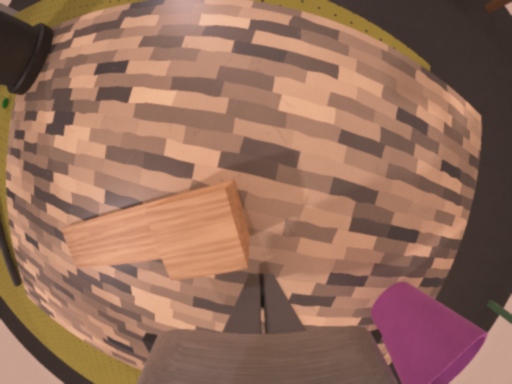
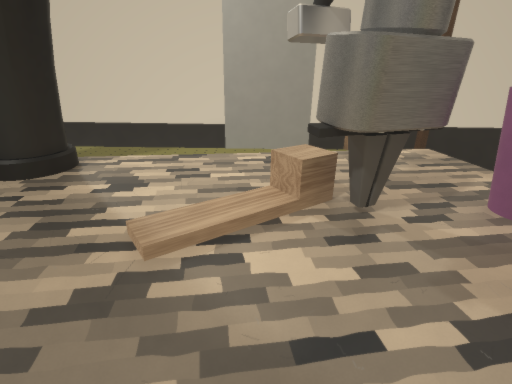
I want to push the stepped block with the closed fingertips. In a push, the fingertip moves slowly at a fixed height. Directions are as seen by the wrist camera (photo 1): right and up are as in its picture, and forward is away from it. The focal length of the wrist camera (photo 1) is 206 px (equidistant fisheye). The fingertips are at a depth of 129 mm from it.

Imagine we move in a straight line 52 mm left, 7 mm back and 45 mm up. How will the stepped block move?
It slides, and turns counterclockwise by about 20° (seen from above).
